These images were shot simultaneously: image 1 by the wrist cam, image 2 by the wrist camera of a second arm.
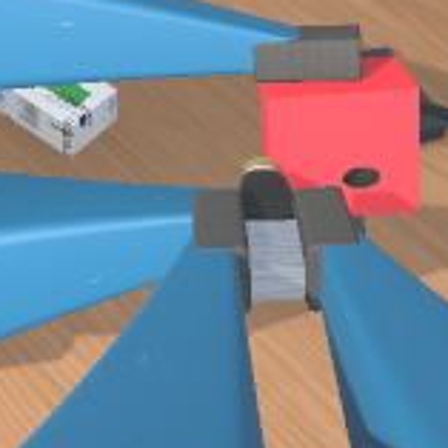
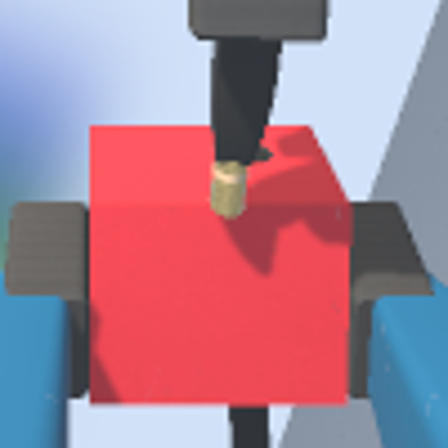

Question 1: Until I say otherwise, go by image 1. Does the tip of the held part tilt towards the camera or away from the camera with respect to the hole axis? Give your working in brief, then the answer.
Tip at (260, 164)
30 mm back along its center line: (274, 261)
If it were straight, that would be at (276, 243)
The difference has a component of 18.0 px away from the camera
At about 5.9 px/mm, that's 18.0 / 5.9 = 3.1 mm
Its tail end leans asin(3.1 / 30) = 6° that way, so its tip points towards the camera
Answer: towards
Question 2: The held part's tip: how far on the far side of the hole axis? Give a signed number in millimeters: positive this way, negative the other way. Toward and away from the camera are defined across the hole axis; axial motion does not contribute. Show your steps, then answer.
Image 1: tip at (260, 164), hole at (361, 177)
Image 2: tip at (226, 207), hole at (251, 153)
Let g be the gap along the axis, d the offset away from image 1's camera, and s the offset to the right in image 1
s ≈ -16.6 mm
In image 1 it looks -8.9 mm out along the axis: 0.44 g + 0.89 d + 0.09 s = -8.9
In image 2 it looks -4.9 mm out along the axis: 0.96 g + 0.1 d + 0.26 s = -4.9
Solving: g = 0.3 mm, d = -8.5 mm
Answer: -8.5
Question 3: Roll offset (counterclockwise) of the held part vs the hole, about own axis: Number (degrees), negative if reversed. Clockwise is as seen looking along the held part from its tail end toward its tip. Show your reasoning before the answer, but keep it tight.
Across its tip, its midline runs from (244, 164) to (276, 163)
Matched to the hole, that would run from (244, 165) to (276, 163)
So it's rolled about 2° clockwise
Answer: -2
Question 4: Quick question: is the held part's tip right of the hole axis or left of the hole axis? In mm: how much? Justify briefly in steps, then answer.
Tip at (260, 164), hole at (361, 177)
Gap along the axis ≈ 0.3 mm
Pushed straight in, it lands at (260, 163)
Its miss has a component of 92.5 px left
Scale that way ≈ 5.56 px/mm
Offset = 92.5 / 5.56 = 16.6 mm
Answer: left, 16.6 mm
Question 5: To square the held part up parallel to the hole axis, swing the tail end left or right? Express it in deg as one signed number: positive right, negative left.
2
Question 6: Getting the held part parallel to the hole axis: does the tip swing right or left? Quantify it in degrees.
left, 2°
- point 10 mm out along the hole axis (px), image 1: (371, 201)
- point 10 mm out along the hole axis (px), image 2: (252, 57)
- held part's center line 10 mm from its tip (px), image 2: (239, 100)
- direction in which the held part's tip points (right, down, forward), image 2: [-0.11, 0.98, 0.17]
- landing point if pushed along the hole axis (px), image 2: (226, 210)
